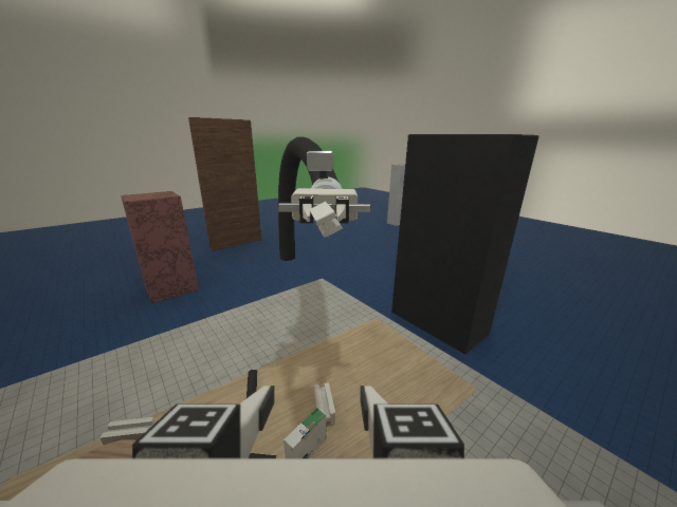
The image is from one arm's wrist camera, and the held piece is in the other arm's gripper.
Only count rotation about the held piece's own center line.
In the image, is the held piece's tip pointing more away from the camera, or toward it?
Toward

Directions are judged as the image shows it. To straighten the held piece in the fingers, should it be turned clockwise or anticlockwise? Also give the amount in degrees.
25° clockwise

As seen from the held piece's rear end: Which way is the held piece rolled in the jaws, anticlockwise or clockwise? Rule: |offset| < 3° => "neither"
Clockwise

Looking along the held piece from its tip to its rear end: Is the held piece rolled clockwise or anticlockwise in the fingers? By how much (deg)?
25° anticlockwise
